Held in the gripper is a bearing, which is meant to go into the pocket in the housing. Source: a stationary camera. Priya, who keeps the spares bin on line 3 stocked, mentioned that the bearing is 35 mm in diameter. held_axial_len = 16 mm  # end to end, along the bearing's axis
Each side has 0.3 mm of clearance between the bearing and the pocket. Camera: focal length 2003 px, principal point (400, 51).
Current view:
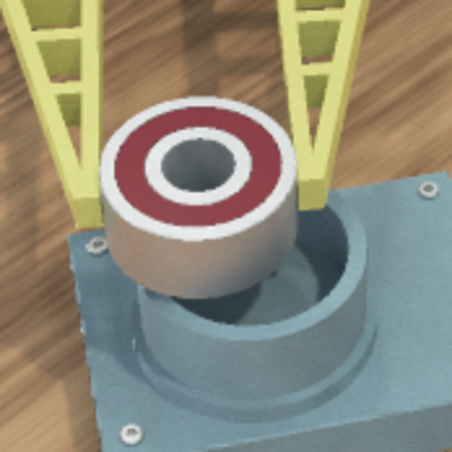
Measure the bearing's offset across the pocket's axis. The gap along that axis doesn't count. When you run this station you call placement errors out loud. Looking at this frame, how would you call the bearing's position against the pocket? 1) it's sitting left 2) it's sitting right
1
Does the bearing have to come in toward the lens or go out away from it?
in
